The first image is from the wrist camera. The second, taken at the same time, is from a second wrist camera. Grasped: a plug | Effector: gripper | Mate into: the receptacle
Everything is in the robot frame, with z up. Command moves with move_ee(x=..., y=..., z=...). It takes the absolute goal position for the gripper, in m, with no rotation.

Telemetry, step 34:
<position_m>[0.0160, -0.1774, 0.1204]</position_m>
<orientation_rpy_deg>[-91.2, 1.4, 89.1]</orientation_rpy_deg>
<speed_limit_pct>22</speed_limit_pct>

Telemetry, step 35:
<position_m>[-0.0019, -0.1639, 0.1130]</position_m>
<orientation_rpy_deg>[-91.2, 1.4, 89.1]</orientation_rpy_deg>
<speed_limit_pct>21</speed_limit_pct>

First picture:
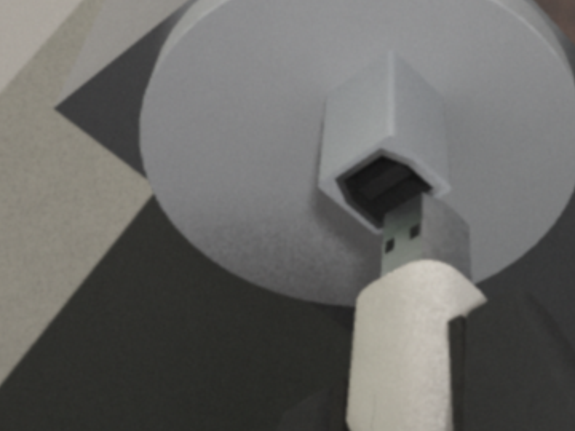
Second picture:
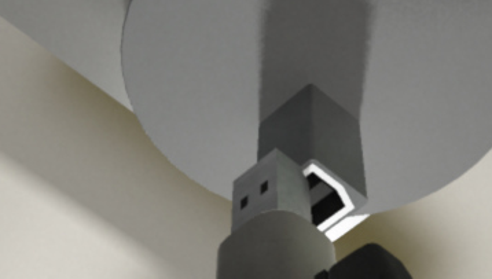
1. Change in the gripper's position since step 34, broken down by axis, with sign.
[-0.0179, 0.0135, -0.0074]
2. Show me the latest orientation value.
[-91.2, 1.4, 89.1]
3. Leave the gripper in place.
move_ee(x=-0.0019, y=-0.1639, z=0.1130)
